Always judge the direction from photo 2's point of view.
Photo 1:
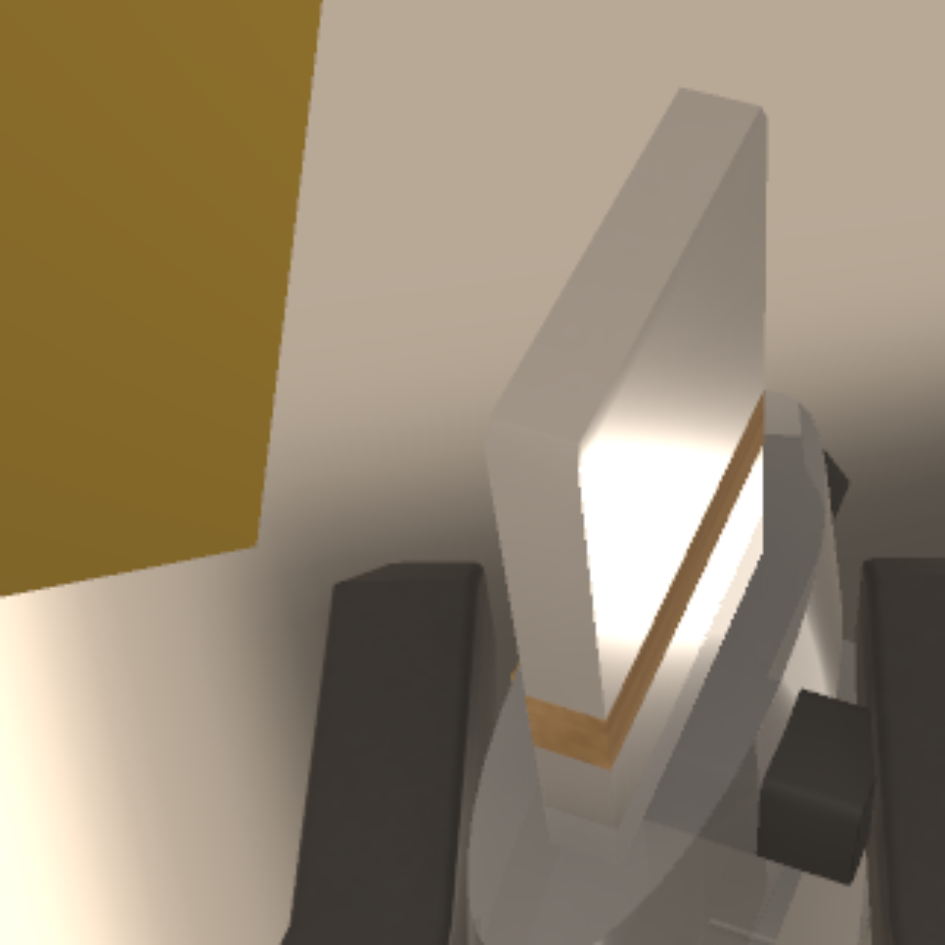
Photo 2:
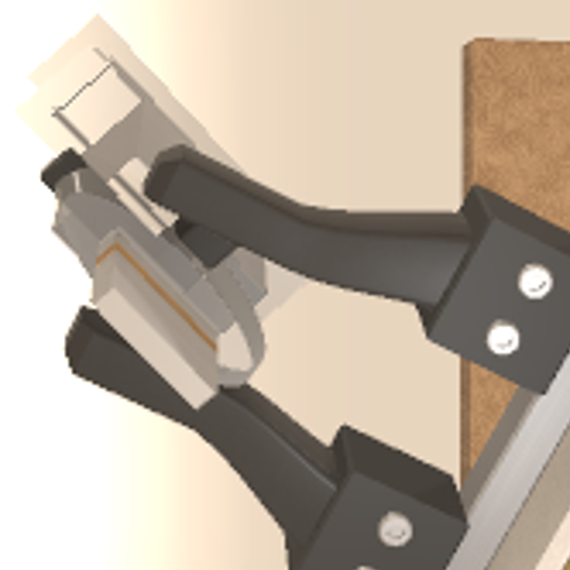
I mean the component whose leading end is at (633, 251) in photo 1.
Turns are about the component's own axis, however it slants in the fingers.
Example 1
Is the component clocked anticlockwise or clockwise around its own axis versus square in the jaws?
Clockwise
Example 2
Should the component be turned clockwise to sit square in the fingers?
No
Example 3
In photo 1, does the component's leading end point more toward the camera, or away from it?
Toward
